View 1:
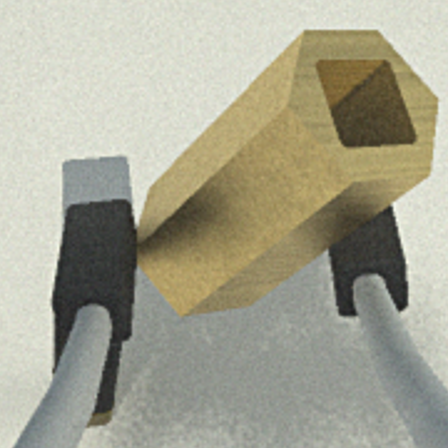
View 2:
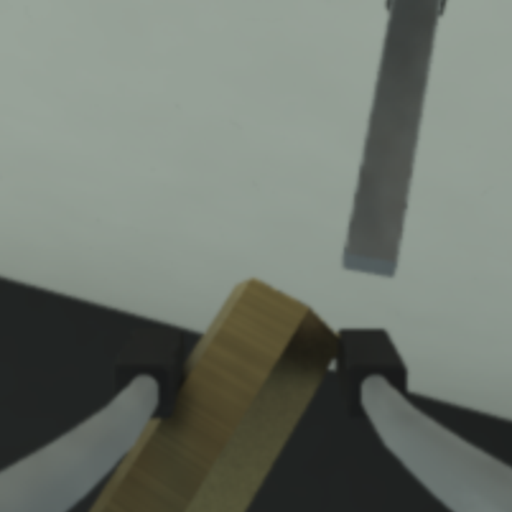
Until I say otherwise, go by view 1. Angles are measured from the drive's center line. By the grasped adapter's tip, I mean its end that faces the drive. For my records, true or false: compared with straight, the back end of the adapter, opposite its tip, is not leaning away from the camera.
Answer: False

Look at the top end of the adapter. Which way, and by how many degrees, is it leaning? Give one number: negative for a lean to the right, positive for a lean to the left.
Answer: -19.3°

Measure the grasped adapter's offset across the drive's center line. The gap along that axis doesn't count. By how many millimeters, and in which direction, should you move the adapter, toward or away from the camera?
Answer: 13 mm away from the camera

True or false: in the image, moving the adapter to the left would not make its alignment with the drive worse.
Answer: True

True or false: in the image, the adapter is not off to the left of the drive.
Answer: True

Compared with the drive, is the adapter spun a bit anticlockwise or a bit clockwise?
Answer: anticlockwise

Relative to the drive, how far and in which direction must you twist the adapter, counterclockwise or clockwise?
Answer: Twist it 7.9° clockwise.

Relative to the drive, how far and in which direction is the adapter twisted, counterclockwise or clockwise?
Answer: It's twisted 7.9° counterclockwise.
